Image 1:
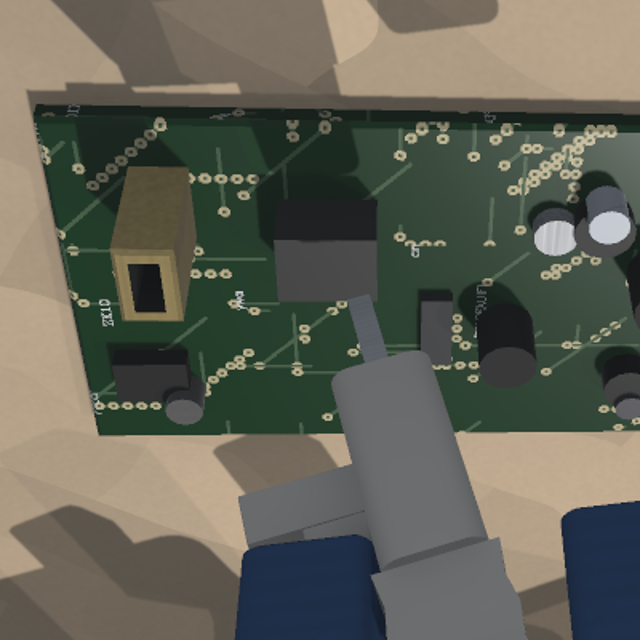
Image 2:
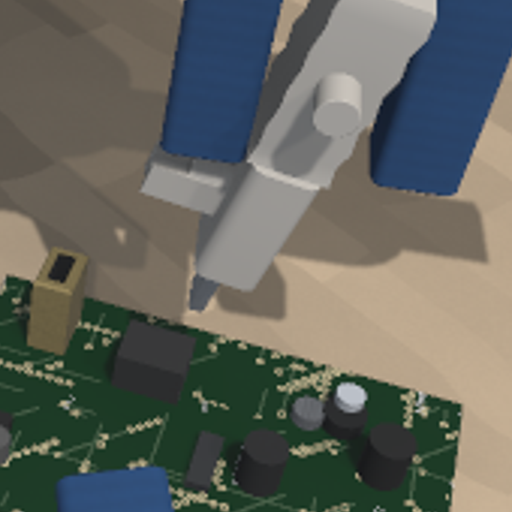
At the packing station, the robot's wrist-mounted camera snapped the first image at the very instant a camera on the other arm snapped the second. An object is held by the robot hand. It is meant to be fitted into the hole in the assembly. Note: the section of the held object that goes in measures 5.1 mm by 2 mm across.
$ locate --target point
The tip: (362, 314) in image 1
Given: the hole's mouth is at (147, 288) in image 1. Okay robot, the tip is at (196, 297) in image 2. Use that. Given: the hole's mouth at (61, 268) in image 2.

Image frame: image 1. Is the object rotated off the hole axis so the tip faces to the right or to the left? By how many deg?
13° left

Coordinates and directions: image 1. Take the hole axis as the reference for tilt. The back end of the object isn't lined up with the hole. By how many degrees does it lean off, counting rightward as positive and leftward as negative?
+13°

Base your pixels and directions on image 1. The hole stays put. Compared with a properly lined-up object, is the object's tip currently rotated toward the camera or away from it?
The tip is rotated 3° toward the camera.

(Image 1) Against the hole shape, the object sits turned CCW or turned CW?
CCW

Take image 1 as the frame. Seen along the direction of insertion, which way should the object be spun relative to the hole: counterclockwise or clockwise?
It should be spun clockwise.

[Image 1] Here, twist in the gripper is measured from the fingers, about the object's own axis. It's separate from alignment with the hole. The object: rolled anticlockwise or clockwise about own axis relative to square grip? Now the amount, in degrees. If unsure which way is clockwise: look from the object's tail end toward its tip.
1° clockwise

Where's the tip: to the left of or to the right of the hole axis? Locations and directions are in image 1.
Right
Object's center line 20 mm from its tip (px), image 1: (414, 489)
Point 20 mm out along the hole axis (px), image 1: (115, 455)
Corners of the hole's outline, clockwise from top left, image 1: (127, 264), (159, 264), (166, 312), (135, 312)
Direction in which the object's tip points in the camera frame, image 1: [-0.30, -0.72, 0.62]
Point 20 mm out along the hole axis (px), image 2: (75, 151)
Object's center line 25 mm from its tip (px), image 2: (271, 171)
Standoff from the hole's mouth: 2 mm
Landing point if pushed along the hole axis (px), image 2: (193, 310)
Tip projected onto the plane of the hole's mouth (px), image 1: (363, 296)
